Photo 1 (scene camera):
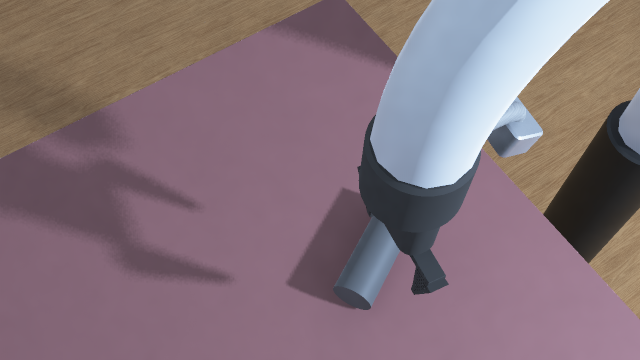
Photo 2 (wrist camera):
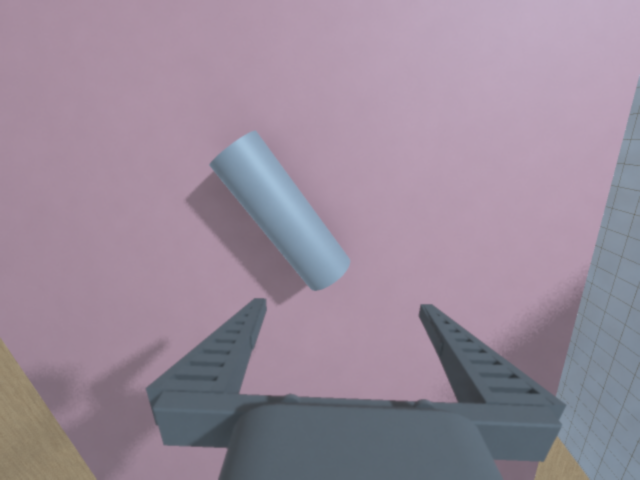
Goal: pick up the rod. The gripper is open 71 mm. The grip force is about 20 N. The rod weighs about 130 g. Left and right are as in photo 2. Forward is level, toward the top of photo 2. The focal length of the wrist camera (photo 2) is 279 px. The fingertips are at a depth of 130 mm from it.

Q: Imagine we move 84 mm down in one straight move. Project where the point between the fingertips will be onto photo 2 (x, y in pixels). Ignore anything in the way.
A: [336, 240]

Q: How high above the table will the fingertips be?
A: 25 mm

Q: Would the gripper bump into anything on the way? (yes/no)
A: yes
